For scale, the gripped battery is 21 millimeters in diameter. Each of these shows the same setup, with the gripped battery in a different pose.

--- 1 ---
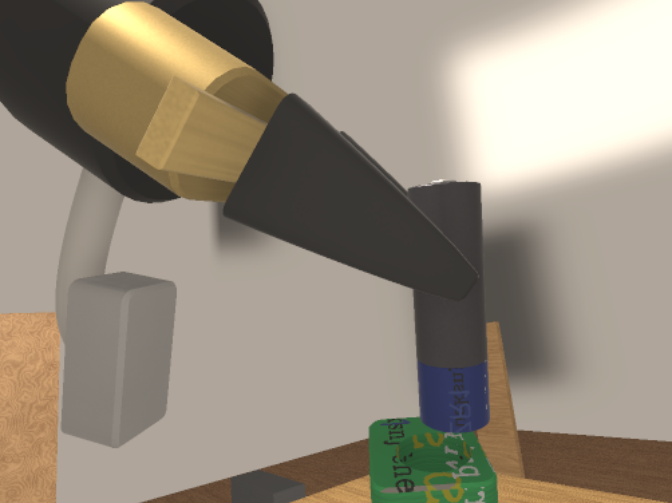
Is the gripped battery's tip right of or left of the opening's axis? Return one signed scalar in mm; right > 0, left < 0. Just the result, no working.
7.0
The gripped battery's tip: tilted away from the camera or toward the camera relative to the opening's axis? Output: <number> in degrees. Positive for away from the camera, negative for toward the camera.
0
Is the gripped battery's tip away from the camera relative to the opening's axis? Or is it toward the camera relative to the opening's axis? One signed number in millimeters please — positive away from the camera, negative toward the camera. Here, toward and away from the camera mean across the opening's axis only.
-0.8
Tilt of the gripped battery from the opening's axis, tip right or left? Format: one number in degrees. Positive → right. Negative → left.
0
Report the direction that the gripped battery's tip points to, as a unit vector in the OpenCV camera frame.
[0.06, 0.99, 0.09]

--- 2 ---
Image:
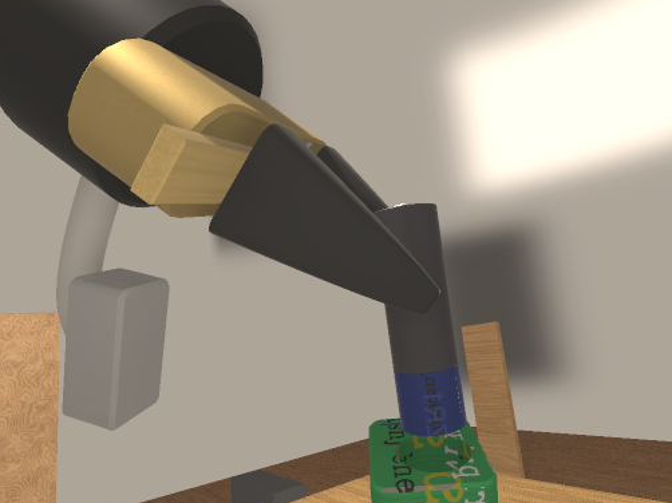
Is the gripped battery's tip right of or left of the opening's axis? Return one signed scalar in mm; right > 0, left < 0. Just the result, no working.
0.6
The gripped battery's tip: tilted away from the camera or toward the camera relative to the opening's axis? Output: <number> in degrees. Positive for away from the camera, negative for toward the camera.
-6
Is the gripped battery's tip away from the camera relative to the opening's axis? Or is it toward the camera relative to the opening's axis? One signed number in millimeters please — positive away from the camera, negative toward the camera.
4.9
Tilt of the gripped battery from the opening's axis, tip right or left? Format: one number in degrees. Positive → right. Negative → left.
5
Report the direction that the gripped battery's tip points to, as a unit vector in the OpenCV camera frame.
[0.13, 0.99, -0.03]
